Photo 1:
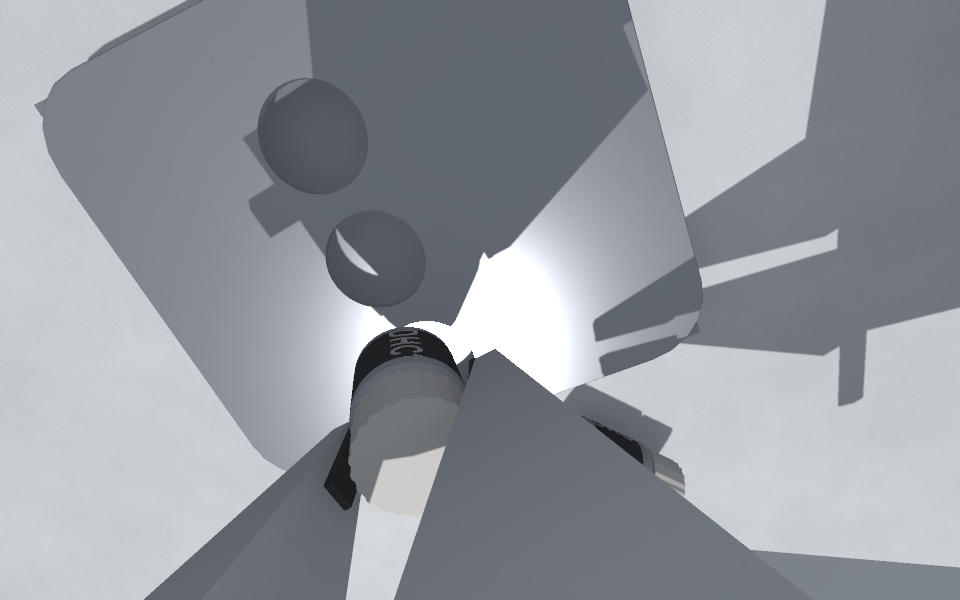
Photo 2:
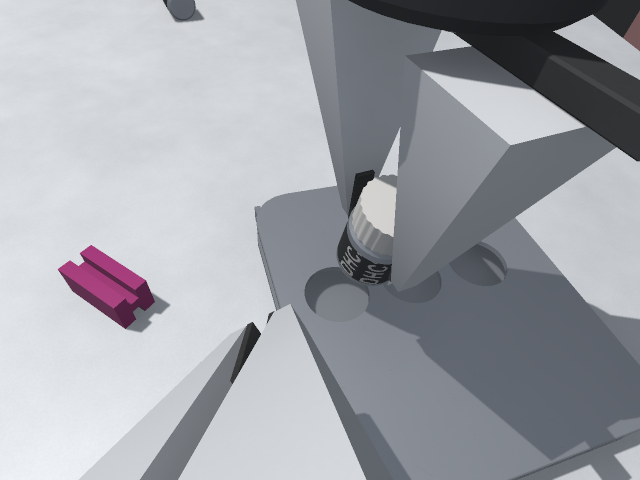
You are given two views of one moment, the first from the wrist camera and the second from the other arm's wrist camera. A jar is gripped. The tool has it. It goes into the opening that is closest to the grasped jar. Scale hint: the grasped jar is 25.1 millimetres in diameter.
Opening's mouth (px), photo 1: (428, 363)
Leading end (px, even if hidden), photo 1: (405, 371)
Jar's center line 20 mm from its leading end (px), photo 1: (410, 407)
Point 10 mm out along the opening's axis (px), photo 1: (424, 380)
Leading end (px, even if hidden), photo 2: (366, 258)
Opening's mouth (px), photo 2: (337, 293)
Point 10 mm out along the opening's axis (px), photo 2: (339, 279)
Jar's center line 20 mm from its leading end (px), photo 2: (380, 234)
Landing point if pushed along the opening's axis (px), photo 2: (358, 289)
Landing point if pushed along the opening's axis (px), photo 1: (416, 335)

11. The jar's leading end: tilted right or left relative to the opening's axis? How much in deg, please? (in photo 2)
7° left

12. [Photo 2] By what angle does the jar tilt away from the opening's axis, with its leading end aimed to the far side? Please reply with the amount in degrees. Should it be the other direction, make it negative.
11

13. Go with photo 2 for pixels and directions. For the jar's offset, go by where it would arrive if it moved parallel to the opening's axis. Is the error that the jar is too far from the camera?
Yes

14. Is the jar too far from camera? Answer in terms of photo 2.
Yes

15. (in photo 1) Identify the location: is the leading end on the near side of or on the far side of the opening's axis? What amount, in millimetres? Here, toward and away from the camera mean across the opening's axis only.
8.1 mm to the near side

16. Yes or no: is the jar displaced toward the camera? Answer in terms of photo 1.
Yes

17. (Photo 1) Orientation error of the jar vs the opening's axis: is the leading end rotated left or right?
Left

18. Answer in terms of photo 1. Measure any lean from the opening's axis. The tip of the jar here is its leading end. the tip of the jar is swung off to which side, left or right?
left
